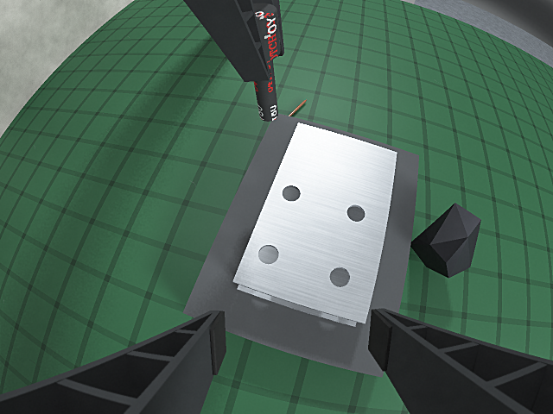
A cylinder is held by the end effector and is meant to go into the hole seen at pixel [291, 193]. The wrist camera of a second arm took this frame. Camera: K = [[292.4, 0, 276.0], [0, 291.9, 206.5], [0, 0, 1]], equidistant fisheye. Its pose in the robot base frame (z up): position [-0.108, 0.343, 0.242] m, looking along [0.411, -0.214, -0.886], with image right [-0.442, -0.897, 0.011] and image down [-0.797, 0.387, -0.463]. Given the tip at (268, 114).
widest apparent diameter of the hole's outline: 19 px
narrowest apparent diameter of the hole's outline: 16 px
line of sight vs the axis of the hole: 30 degrees
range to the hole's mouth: 21.3 cm
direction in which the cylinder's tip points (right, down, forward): [0.07, 0.47, 0.88]
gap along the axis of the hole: 39.7 mm
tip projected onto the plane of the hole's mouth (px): (269, 150)
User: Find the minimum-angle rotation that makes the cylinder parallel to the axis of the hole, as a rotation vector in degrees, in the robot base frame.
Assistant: [4, -3, 0]
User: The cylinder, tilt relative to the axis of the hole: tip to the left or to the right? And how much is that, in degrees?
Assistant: 5 degrees right
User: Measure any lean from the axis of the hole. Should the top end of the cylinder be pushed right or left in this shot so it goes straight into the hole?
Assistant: Right.
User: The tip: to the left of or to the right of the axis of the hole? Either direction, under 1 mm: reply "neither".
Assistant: left
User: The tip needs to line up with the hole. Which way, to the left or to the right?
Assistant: right
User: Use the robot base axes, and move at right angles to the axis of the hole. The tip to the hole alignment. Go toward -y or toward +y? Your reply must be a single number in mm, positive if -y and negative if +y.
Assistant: -2.9
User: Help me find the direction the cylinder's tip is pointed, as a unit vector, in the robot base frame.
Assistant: [-0.05, -0.07, -1.00]
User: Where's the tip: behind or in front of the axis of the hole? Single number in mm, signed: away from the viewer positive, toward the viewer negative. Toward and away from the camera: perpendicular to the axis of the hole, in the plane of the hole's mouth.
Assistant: 39.2
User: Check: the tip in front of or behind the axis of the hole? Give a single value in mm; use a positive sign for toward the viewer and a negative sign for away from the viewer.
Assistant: -39.2
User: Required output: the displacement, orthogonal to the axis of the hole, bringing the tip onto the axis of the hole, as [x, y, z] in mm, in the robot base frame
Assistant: [-43.0, 2.9, 0.0]
